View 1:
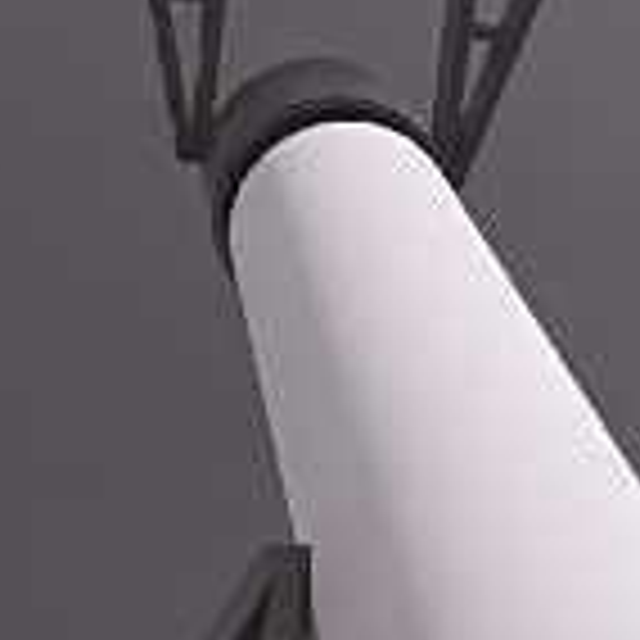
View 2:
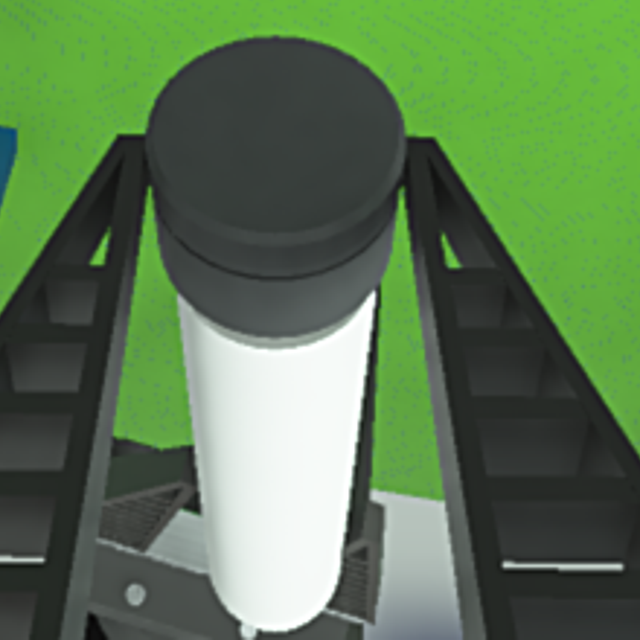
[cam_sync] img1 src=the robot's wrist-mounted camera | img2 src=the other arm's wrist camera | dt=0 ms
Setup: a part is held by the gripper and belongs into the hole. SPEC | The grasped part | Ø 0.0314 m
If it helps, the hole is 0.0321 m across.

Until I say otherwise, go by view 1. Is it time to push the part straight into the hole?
Yes. It's lined up and straight, so guide it straight in.
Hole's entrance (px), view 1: (335, 214)
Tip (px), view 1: (343, 230)
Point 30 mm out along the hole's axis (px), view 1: (368, 292)
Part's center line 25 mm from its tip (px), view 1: (371, 298)
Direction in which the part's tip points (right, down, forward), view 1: [-0.25, -0.33, 0.91]
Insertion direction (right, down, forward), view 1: [-0.25, -0.32, 0.91]
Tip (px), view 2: (275, 252)
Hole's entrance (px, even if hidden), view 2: (275, 227)
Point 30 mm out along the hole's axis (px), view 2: (274, 327)
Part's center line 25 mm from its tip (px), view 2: (275, 332)
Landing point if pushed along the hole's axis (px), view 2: (276, 227)
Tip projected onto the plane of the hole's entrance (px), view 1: (336, 214)
